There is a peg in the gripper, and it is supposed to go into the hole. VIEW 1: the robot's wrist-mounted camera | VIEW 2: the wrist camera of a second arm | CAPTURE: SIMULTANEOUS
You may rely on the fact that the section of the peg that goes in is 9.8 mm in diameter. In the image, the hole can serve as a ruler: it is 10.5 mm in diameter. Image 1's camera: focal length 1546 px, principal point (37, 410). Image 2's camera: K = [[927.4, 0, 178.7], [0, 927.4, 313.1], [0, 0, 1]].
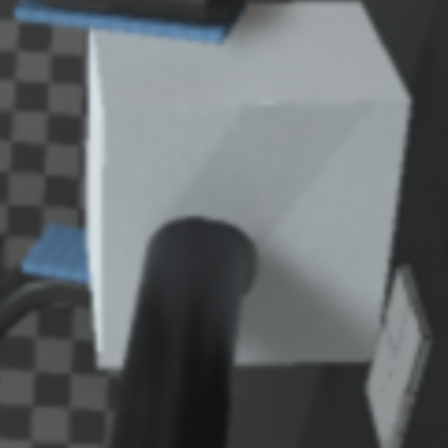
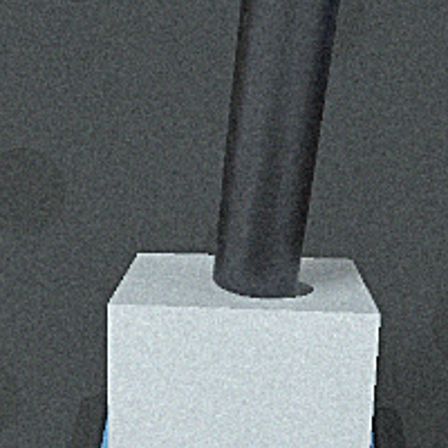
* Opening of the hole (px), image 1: (205, 267)
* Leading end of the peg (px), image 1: (195, 259)
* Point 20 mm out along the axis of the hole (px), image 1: (230, 384)
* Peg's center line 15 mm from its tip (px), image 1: (180, 354)
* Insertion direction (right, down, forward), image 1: [-0.02, -0.58, 0.81]
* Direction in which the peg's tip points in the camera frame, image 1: [0.16, -0.64, 0.75]
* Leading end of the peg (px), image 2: (254, 280)
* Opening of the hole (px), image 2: (267, 287)
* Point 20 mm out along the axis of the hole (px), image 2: (275, 110)
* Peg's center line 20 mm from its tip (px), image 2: (276, 106)
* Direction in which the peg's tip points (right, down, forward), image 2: [-0.08, 0.90, 0.44]
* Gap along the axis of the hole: 1.1 mm
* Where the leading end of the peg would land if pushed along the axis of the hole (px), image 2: (254, 289)
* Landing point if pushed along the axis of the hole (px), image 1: (194, 254)
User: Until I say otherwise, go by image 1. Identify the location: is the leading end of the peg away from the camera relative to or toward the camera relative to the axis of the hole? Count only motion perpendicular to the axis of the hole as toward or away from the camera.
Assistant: Toward
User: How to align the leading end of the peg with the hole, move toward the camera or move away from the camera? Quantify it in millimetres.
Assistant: Away, 1.8 mm
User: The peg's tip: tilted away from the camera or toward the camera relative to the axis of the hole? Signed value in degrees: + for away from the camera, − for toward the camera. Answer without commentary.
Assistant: -2
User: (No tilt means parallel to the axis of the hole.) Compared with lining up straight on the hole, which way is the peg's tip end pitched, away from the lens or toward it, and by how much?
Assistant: Toward the lens, 2°
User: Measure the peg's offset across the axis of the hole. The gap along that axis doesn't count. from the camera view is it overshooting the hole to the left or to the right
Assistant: to the left
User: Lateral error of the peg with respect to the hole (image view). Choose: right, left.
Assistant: Left
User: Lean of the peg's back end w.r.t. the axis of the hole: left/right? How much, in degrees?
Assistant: Left, 11°
